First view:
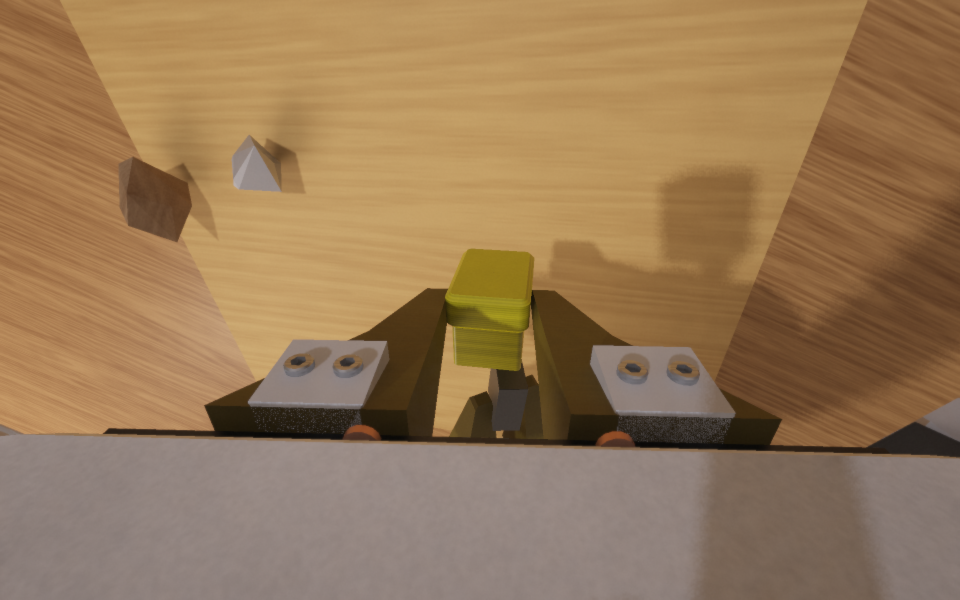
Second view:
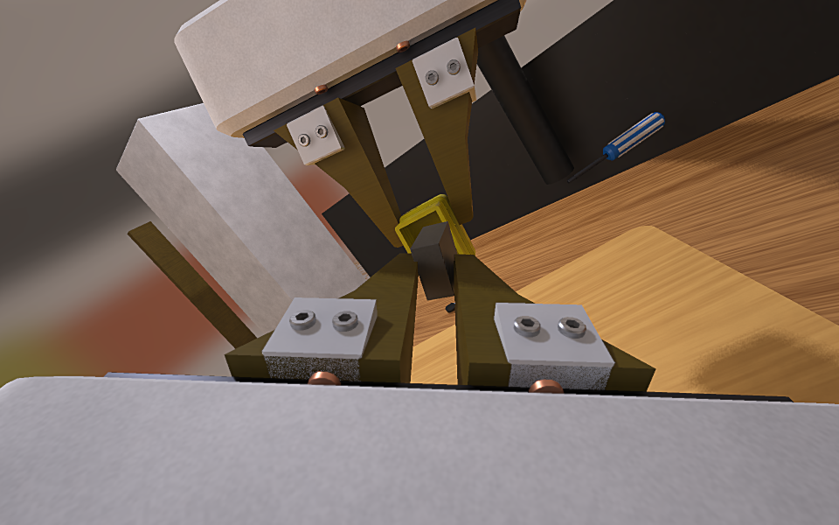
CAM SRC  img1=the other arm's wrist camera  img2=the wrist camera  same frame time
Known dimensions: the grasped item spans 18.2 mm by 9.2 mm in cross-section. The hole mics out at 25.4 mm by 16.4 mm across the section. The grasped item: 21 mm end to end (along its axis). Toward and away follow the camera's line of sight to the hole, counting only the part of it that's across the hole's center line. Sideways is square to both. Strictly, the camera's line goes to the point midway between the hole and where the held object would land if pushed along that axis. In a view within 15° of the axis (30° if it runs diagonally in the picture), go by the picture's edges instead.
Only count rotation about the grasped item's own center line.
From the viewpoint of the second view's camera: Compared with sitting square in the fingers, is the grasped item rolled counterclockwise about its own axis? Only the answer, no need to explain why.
yes
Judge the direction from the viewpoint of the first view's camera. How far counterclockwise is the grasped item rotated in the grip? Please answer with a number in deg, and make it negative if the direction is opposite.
-17
